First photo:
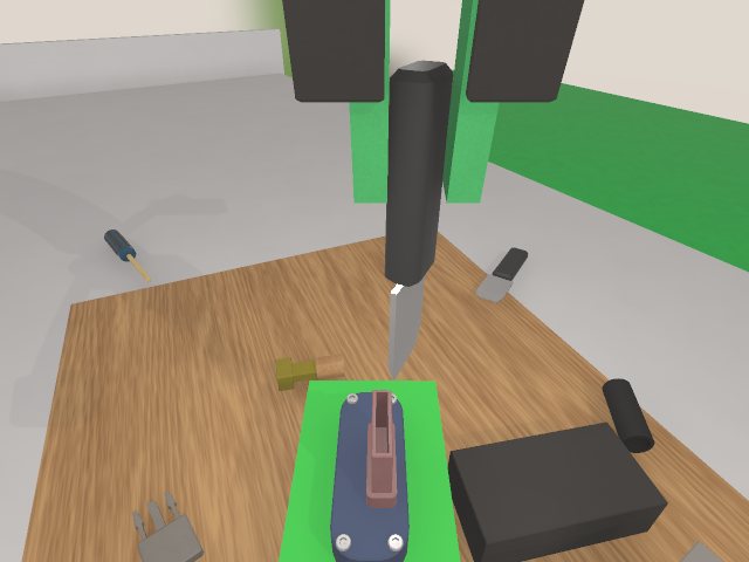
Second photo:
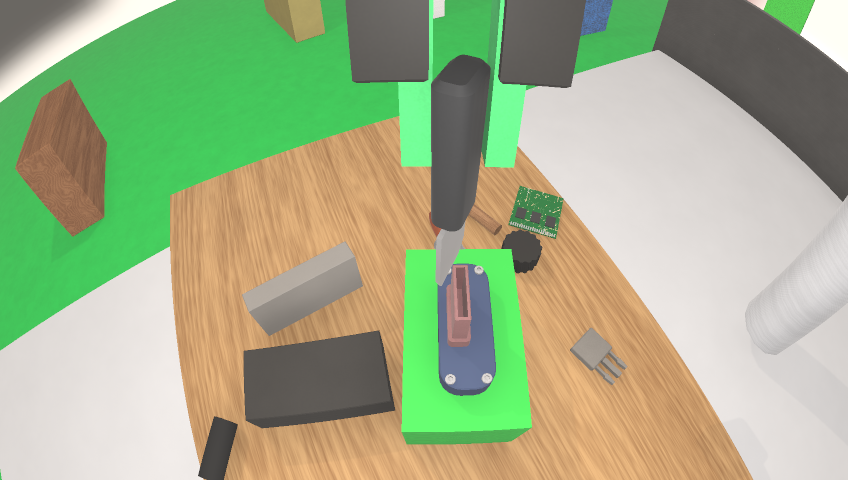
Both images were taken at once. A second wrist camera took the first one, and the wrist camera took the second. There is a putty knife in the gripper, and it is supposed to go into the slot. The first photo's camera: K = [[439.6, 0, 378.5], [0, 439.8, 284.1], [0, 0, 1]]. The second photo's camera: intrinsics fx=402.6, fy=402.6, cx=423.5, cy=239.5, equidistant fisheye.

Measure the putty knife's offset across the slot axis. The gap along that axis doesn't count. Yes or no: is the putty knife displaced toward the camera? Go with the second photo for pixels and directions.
Yes

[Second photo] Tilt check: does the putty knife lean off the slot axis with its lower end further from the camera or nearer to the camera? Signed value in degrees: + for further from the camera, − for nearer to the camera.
0.8

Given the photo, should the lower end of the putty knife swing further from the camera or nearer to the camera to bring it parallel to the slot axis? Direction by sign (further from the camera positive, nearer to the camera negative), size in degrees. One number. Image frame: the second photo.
-0.8

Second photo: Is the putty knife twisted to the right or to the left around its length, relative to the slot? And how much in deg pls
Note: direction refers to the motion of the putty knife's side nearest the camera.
Left, 25.3°

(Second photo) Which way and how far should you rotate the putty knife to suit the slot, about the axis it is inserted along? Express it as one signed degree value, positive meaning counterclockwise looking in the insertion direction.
+25.3°

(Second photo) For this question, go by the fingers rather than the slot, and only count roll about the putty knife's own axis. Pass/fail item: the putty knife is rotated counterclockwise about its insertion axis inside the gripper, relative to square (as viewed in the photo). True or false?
False

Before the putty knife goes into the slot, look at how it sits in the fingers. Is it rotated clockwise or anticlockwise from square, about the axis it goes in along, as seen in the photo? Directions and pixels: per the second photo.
It's rotated clockwise from square.
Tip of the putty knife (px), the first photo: (404, 362)
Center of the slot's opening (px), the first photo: (382, 420)
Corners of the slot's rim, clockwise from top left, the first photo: (376, 392), (387, 392), (389, 453), (375, 452)
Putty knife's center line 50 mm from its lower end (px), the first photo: (412, 236)
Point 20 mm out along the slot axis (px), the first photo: (382, 384)
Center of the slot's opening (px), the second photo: (461, 291)
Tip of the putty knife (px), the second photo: (449, 268)
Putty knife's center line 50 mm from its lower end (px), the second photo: (455, 188)
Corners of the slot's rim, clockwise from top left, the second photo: (455, 267), (465, 267), (468, 316), (458, 316)
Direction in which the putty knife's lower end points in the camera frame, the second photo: [0.01, 0.57, 0.82]
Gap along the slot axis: 27.5 mm
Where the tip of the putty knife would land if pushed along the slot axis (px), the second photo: (446, 298)
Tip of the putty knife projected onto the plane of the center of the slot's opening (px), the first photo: (401, 412)
